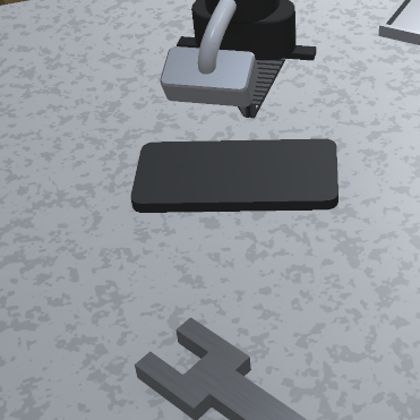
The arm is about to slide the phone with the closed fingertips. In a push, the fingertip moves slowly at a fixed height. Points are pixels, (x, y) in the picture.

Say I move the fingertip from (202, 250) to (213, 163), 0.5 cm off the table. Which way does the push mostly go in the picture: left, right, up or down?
up

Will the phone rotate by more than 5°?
Yes
